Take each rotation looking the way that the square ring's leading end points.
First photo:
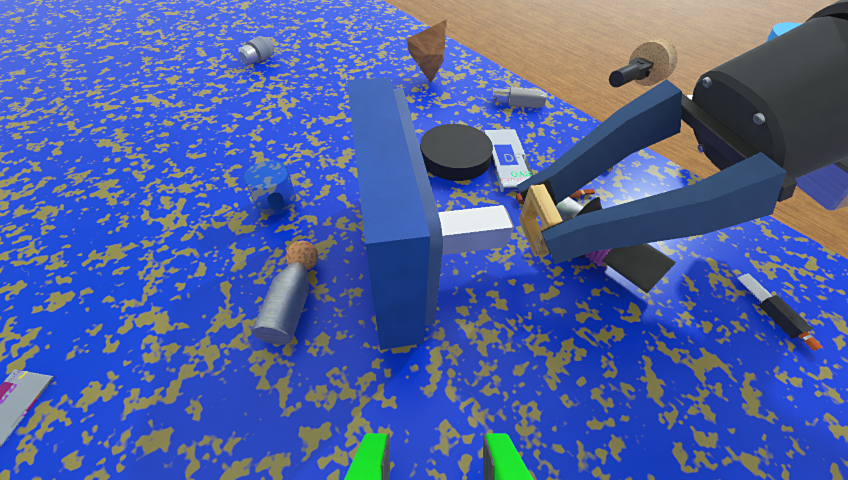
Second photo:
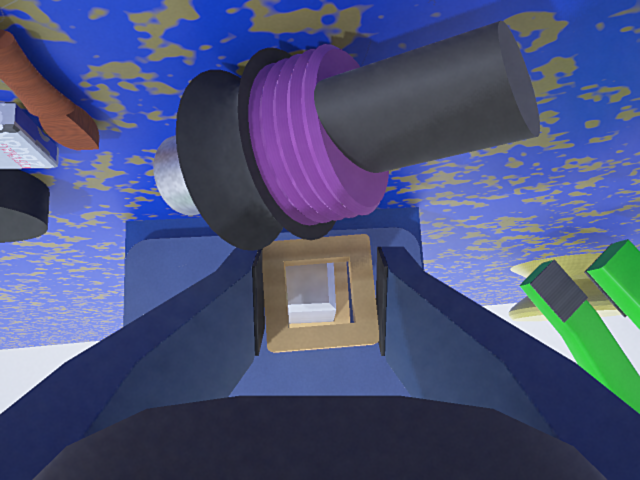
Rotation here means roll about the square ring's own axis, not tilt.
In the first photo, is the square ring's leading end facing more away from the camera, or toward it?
Toward
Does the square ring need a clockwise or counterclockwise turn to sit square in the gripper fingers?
Clockwise
